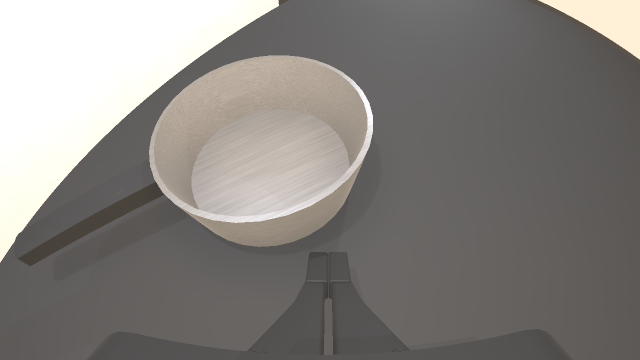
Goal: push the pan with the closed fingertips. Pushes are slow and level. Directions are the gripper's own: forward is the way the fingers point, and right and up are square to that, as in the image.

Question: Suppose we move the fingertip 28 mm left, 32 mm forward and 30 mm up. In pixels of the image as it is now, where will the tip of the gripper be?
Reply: (280, 190)

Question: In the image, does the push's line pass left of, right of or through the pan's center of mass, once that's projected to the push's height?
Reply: Through it

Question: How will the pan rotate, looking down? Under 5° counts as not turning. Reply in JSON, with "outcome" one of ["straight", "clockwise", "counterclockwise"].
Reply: {"outcome": "straight"}

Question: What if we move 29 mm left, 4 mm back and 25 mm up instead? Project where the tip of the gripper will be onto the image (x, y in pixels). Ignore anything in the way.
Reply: (268, 218)

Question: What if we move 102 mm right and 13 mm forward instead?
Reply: (490, 241)

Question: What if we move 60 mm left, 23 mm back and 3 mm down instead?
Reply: (205, 282)

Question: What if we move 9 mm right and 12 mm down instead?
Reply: (345, 279)

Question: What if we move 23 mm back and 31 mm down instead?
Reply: (328, 332)

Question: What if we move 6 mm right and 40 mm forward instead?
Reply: (337, 232)

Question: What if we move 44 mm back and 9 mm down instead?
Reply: (328, 326)

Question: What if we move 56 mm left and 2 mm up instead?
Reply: (225, 254)
